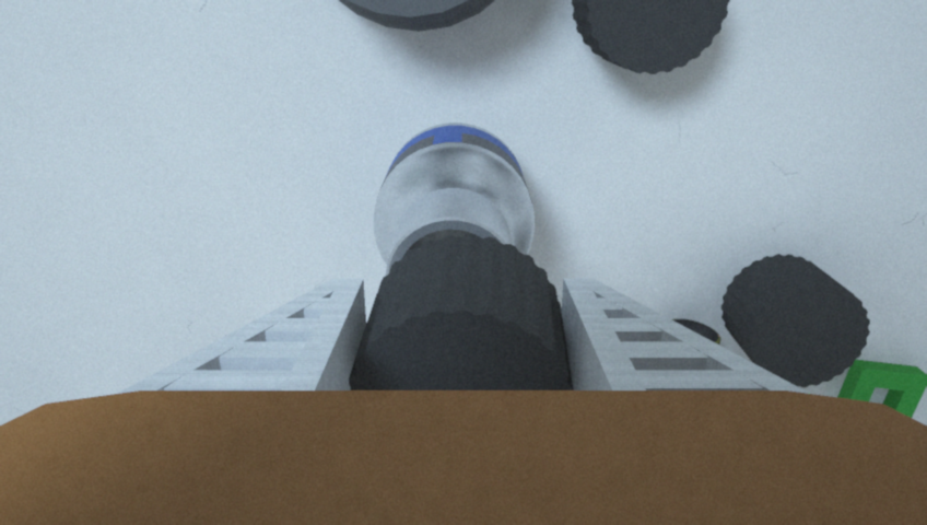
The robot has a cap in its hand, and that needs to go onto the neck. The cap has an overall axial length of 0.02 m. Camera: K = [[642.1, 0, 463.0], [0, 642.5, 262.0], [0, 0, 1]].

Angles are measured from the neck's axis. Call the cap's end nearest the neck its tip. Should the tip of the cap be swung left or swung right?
It should be swung left.

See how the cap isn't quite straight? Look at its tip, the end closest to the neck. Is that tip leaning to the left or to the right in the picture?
Right

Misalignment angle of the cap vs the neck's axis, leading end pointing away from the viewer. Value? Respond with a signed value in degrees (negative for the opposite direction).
-6

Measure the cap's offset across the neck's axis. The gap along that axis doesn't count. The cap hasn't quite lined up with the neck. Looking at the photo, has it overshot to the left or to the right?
It has overshot to the right.

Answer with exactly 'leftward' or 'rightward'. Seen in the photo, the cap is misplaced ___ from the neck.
rightward

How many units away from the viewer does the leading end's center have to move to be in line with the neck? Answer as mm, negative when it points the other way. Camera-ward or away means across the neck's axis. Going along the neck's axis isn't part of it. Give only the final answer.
0
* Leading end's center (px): (467, 318)
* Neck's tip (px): (451, 280)
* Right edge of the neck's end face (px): (515, 281)
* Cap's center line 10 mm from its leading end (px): (463, 358)
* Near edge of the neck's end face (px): (452, 220)
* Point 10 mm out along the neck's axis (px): (450, 306)
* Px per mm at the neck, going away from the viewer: 5.3
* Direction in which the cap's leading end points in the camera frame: [0.05, -0.48, 0.88]

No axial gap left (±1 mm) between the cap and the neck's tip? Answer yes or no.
No
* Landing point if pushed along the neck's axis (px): (466, 278)
